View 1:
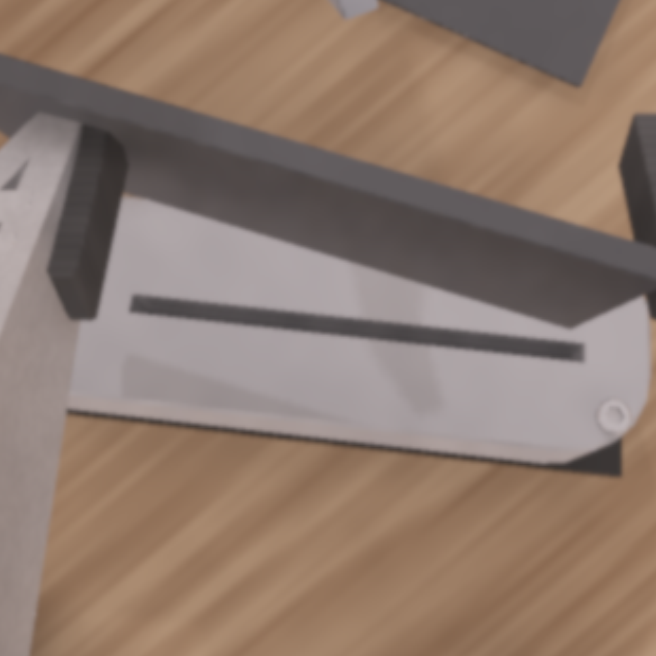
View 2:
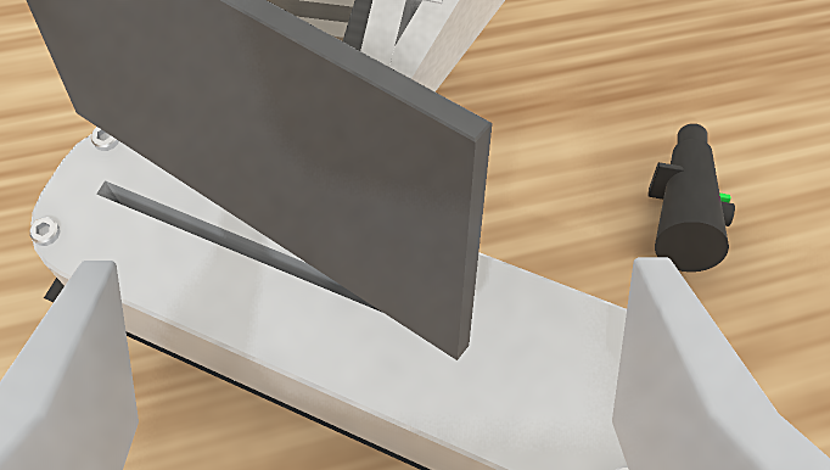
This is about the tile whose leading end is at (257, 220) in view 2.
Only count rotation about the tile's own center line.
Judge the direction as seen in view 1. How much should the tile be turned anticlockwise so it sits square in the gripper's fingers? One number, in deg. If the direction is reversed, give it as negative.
17
